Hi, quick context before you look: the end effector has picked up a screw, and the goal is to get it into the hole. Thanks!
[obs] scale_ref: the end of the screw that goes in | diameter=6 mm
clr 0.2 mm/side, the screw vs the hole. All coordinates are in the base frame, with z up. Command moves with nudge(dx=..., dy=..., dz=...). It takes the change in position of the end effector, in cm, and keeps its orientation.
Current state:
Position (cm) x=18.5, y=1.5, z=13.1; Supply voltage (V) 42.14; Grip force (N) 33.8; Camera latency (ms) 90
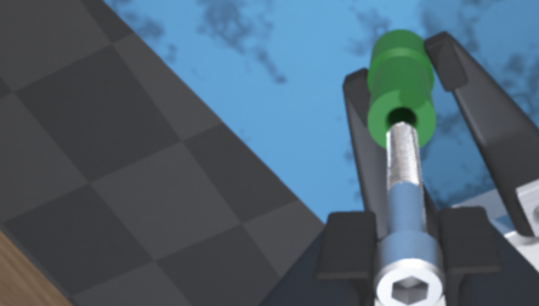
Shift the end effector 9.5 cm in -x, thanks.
nudge(dx=-9.5, dy=0.0, dz=0.0)
